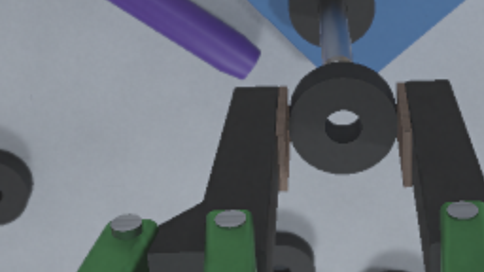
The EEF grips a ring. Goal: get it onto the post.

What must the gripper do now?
It's lined up and straight, so push it straight on.
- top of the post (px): [338, 71]
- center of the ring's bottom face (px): [342, 109]
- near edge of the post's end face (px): [337, 61]
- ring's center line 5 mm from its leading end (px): [343, 121]
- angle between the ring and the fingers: 0.0°
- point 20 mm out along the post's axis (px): [343, 116]
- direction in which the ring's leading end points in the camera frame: [-0.02, -0.42, 0.91]
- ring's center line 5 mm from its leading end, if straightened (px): [344, 121]
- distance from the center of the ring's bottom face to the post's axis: 0.0 mm
